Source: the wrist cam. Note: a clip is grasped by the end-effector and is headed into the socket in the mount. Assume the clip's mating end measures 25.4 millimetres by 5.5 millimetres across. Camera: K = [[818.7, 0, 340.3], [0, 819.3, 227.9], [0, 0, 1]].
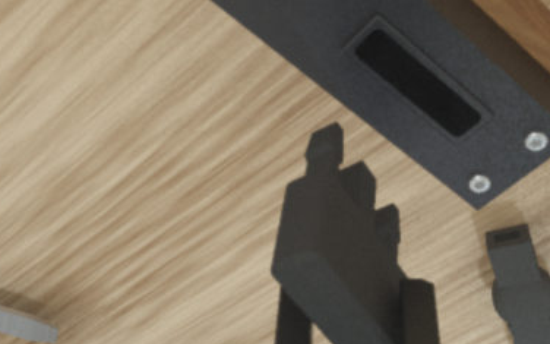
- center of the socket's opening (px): (419, 85)
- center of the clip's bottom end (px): (356, 173)
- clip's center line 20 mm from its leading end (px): (350, 249)
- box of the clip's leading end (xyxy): [310, 120, 400, 221]
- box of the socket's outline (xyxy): [350, 25, 485, 140]
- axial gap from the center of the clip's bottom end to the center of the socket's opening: 11.3 mm
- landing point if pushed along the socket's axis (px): (360, 137)
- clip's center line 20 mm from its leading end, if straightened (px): (350, 249)

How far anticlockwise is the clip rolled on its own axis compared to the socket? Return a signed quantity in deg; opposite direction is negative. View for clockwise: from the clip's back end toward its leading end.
-18

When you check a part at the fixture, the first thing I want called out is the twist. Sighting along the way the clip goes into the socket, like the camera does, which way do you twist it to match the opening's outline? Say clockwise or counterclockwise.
counterclockwise

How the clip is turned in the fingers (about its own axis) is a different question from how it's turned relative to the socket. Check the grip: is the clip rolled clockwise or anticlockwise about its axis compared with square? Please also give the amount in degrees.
31° anticlockwise

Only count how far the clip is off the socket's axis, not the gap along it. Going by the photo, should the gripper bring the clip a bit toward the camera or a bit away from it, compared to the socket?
A bit toward the camera, 11.8 mm.

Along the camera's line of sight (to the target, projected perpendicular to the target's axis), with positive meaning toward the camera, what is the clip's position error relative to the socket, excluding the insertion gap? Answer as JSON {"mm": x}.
{"mm": -11.8}

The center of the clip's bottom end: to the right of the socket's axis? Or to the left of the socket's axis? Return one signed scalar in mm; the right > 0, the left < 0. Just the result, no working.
-10.5

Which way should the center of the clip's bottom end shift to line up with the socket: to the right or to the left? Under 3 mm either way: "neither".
right
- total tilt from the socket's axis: 0°
